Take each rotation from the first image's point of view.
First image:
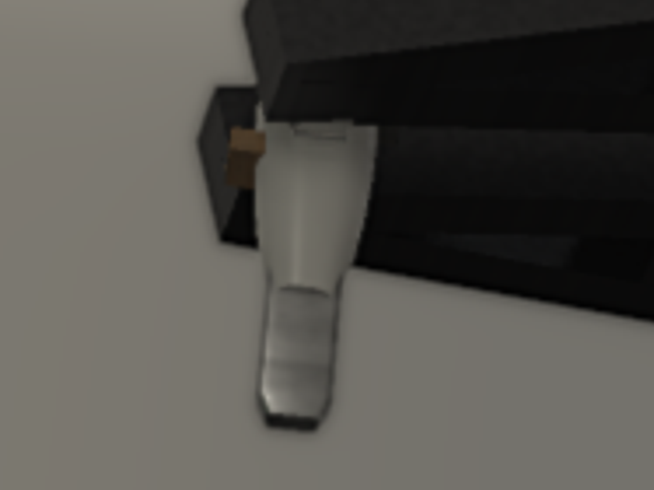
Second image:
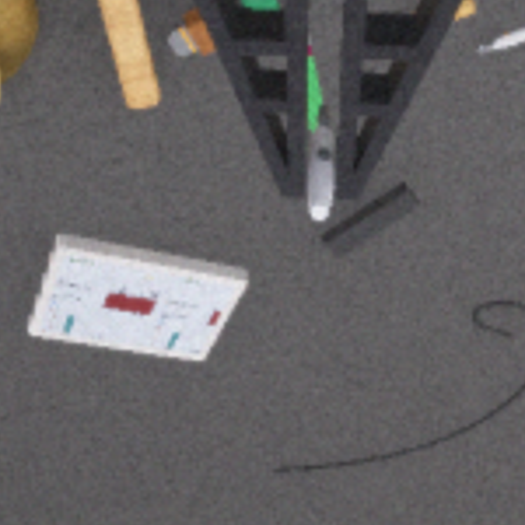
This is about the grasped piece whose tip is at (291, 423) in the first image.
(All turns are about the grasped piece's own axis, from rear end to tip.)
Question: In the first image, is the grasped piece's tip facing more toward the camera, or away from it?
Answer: toward
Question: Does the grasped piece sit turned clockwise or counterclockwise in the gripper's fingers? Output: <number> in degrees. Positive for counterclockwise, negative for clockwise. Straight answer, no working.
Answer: 8.0
